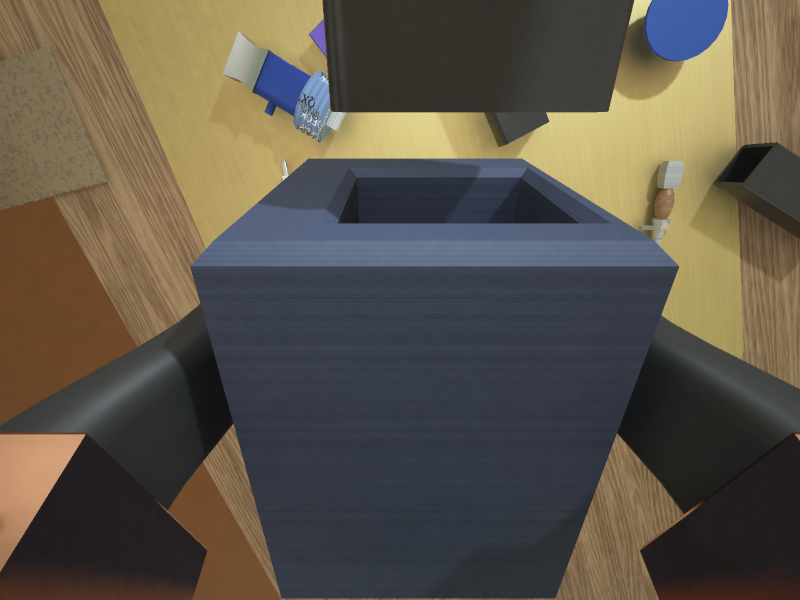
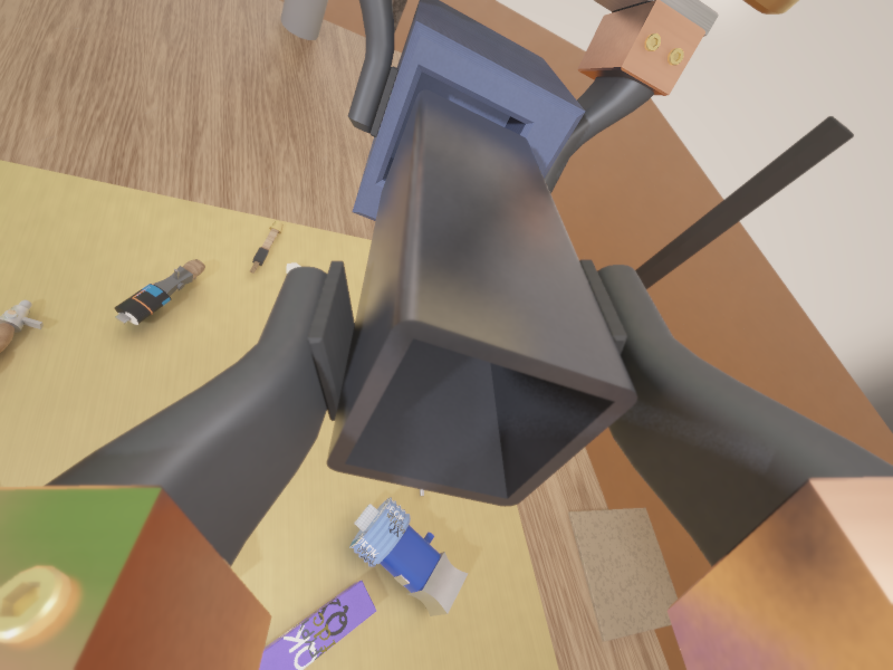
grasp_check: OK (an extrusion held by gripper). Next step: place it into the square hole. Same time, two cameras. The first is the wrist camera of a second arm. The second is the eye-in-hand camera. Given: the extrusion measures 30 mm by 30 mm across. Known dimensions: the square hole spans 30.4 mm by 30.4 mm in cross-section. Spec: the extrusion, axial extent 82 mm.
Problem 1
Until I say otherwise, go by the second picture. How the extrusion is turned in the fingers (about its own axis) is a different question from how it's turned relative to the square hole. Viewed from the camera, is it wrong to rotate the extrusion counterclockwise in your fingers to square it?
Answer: No
